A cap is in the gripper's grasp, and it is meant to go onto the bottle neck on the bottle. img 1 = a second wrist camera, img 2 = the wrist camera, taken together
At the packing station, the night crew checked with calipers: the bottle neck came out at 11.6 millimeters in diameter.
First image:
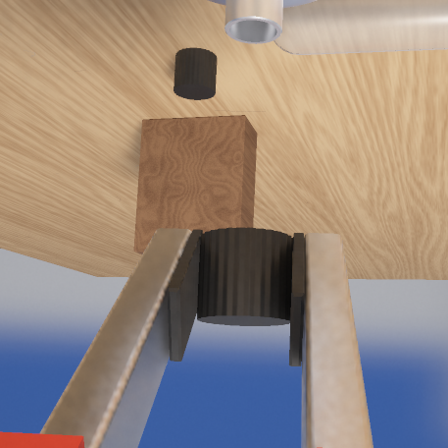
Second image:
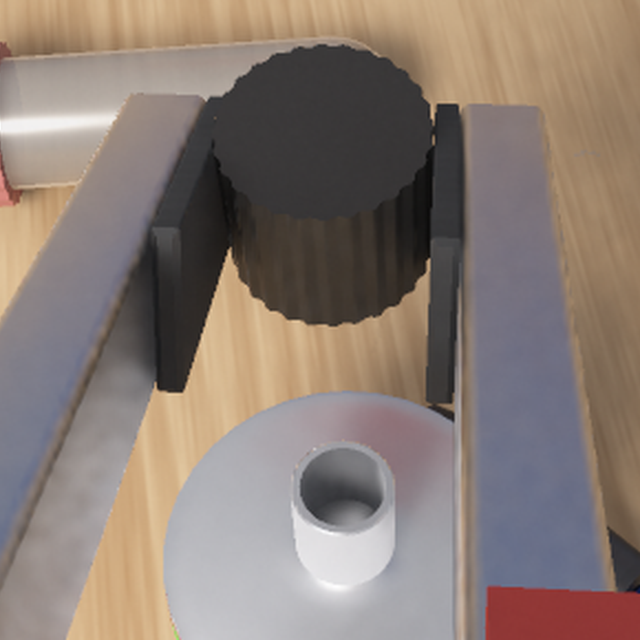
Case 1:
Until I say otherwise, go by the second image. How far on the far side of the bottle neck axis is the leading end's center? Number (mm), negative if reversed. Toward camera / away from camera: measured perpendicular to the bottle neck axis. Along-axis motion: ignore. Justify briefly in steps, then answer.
The second image: leading end at [331, 239], bottle neck at [342, 486]
The first image: leading end at [246, 238], bottle neck at [253, 31]
Let g be the gap along the axis, d the offset away from the second image's camera, and s the offset to the right in the second image
s ≈ 0.1 mm
In the second image it looks 22.0 mm out along the axis: 0.46 g + 0.89 d = 22.0
In the first image it looks 38.7 mm out along the axis: 0.9 g + 0.44 d + 0.08 s = 38.7
Solving: g = 41.4 mm, d = 3.3 mm
Final answer: 3.3

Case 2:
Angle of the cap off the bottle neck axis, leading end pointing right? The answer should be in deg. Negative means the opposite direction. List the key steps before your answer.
Leading end at [331, 239]
10 mm back along its center line: [326, 174]
If it were straight, that would be at [328, 171]
The difference has a component of 2.4 px left
At about 11.69 px/mm, that's 2.4 / 11.69 = 0.2 mm
Its rear end leans asin(0.2 / 10) = 1° that way, so its leading end points right
Final answer: 1

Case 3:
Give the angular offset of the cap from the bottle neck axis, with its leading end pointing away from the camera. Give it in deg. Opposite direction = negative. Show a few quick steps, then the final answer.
If it were straight, the cap would be seen about 36° from end-on
It's seen about 34° from end-on
Its rear end leans 36 - 34 = 2° closer to the camera, so its leading end points farther from the camera
Final answer: 2
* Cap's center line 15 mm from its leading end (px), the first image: [244, 313]
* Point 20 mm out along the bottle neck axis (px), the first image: [249, 127]
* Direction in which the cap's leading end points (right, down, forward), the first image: [0.03, -0.98, 0.18]
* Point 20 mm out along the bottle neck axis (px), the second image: [338, 393]
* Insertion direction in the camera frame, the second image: [0.03, 0.61, 0.79]
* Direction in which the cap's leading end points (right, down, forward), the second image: [0.04, 0.58, 0.81]
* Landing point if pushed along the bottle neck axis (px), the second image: [342, 458]
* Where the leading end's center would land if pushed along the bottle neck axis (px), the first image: [255, 39]

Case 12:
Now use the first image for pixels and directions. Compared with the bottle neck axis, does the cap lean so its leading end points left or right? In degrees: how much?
Left, 1°
